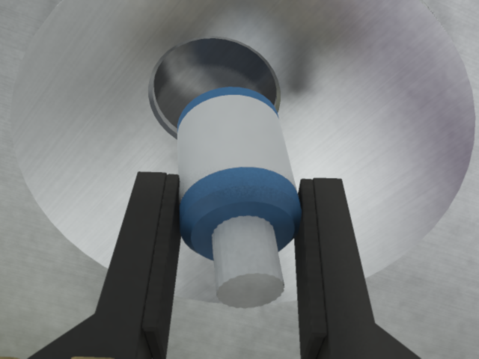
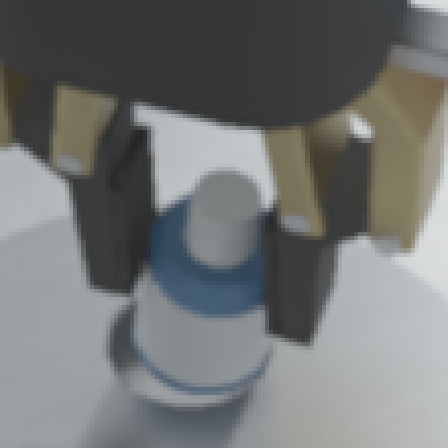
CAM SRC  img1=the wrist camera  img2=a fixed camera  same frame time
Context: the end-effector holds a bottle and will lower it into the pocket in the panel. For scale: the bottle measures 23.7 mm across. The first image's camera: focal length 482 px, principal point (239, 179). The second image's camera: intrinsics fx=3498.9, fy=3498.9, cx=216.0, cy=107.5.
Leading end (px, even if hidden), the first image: (227, 123)
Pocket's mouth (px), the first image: (214, 98)
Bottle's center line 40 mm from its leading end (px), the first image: (247, 269)
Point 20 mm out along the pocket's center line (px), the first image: (208, 150)
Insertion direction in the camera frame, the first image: [0.02, -0.66, 0.76]
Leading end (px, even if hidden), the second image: (200, 345)
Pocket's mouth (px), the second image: (189, 340)
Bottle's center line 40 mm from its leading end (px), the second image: (224, 212)
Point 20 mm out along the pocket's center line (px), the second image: (191, 262)
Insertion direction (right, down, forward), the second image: [-0.02, 0.72, 0.69]
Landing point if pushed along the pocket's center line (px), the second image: (199, 360)
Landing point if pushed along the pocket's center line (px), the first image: (228, 113)

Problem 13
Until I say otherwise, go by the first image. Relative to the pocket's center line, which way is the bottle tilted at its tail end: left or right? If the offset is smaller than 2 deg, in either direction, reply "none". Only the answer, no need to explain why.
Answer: Right

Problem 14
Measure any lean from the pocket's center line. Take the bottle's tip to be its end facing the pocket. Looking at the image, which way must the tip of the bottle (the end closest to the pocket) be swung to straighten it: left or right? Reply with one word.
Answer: right

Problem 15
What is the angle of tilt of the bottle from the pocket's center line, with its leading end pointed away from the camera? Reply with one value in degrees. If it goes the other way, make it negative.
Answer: -6

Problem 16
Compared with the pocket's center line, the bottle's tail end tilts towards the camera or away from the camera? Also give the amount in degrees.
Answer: Away, 6 deg

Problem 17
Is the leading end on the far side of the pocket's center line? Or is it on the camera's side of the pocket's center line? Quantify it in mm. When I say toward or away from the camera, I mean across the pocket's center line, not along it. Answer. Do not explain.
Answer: Far side, 4 mm

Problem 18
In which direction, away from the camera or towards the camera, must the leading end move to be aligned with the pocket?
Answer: Towards

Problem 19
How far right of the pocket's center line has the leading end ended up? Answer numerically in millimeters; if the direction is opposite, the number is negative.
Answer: 4

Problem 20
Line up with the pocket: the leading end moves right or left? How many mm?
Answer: Left, 4 mm
